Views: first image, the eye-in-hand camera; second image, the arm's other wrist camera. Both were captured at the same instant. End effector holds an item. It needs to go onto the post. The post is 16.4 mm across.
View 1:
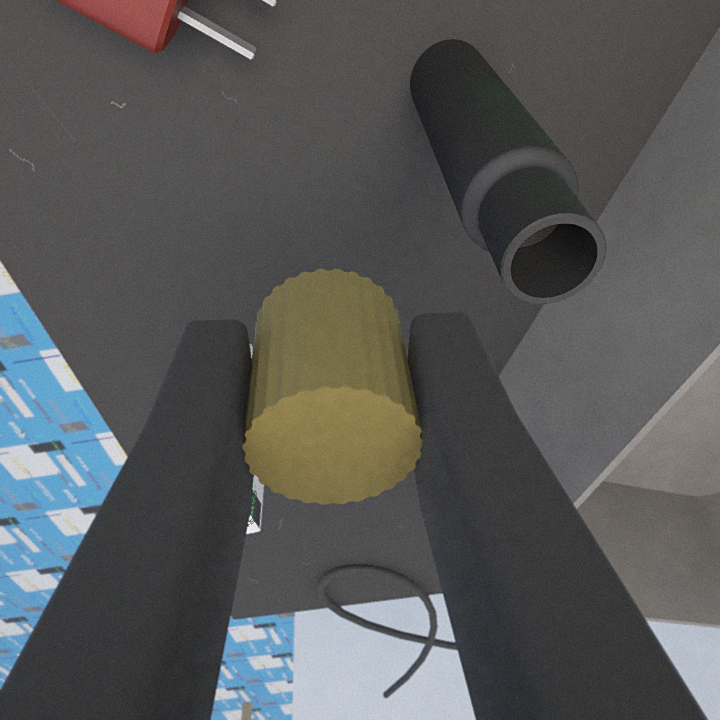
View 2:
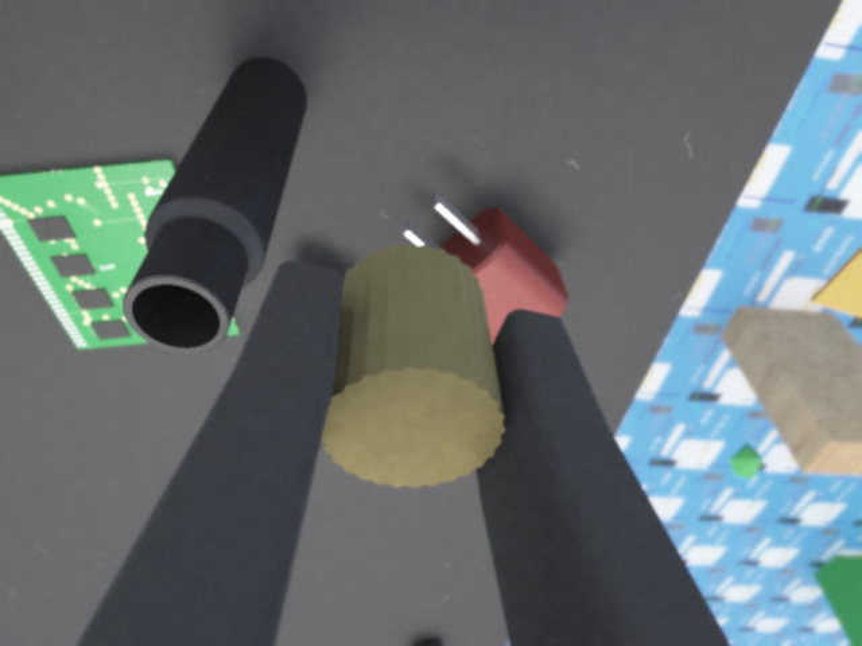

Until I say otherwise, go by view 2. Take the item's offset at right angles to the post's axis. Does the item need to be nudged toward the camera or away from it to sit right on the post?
Away from it

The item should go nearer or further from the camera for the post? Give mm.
Further, 12 mm.

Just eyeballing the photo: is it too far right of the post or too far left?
It's too far right.

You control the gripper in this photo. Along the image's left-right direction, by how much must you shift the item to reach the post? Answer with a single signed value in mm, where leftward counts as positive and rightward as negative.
+36 mm

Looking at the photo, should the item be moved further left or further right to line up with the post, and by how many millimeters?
Further left, 36 mm
